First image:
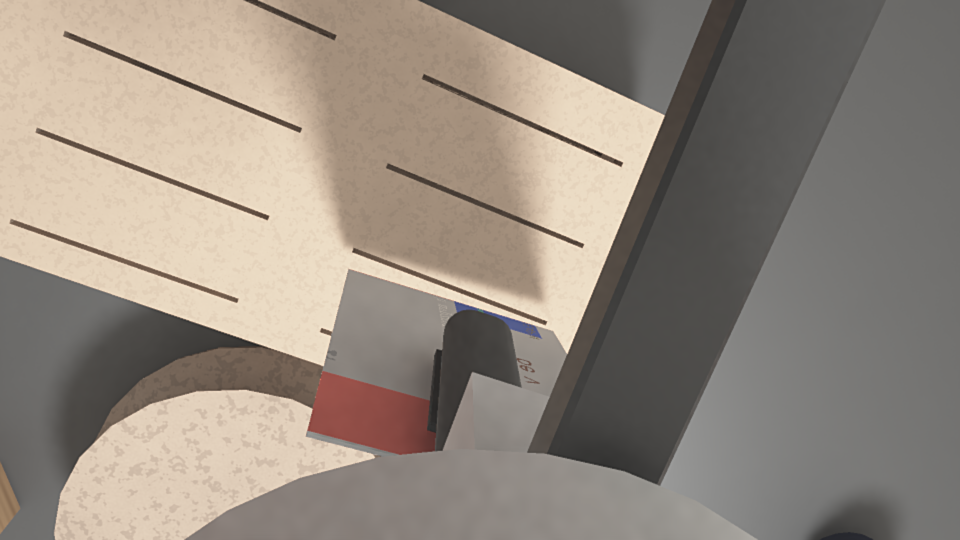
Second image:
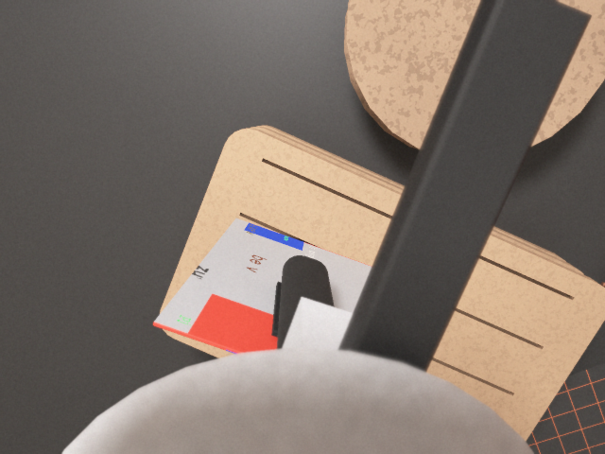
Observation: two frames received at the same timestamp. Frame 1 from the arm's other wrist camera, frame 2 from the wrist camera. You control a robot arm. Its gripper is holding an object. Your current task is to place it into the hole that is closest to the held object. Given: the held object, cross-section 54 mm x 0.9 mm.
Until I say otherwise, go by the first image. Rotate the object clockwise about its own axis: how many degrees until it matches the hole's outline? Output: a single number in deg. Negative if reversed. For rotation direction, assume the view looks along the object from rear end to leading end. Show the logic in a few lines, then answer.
Across its leading end, its midline runs from (353, 271) to (547, 330)
Matched to the hole, that would run from (356, 264) to (544, 337)
So it's rolled about 4° counterclockwise
So: 4
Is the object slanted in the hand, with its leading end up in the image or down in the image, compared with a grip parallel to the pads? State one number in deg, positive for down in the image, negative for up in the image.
2
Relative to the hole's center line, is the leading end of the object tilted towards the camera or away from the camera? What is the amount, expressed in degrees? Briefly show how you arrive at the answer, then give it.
Leading end at (452, 301)
10 mm back along its center line: (455, 314)
If it were straight, that would be at (456, 315)
The difference has a component of 1.6 px towards the camera
At about 3.95 px/mm, that's 1.6 / 3.95 = 0.4 mm
Its rear end leans asin(0.4 / 10) = 2° that way, so its leading end points away from the camera
So: 2° away
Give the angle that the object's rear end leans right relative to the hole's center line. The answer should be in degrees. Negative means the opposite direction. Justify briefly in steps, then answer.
Leading end at (452, 301)
10 mm back along its center line: (455, 314)
If it were straight, that would be at (456, 315)
The difference has a component of 0.1 px left
At about 4.23 px/mm, that's 0.1 / 4.23 = 0.0 mm
Its rear end leans asin(0.0 / 10) = 0° that way
So: 0
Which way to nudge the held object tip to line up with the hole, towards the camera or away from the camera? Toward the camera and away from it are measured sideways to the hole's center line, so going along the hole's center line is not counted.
Towards
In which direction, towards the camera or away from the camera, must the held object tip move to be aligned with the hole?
Towards
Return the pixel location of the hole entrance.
(452, 287)
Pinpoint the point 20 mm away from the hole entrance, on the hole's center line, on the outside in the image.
(459, 314)
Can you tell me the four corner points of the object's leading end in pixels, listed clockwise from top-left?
(354, 270), (548, 329), (546, 332), (353, 273)
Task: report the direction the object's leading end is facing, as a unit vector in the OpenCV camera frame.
[-0.11, -0.25, 0.96]
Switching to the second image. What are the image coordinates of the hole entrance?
(304, 242)
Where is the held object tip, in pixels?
(304, 243)
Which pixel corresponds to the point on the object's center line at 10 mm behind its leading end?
(302, 251)
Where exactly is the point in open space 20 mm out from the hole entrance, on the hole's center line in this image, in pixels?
(299, 257)
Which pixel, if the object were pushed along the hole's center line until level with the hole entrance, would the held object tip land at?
(305, 238)
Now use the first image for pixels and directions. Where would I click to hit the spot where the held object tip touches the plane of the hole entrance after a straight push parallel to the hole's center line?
(450, 293)
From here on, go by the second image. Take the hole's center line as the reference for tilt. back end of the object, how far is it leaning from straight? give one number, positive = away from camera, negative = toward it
+2°
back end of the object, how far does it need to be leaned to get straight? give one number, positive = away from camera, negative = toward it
-2°
